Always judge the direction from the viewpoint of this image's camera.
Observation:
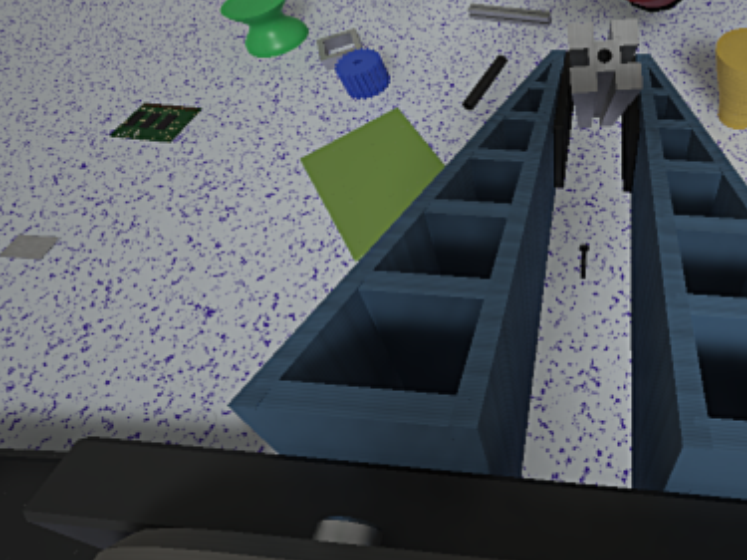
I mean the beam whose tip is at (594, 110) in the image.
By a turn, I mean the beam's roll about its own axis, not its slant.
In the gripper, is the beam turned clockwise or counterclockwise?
Counterclockwise
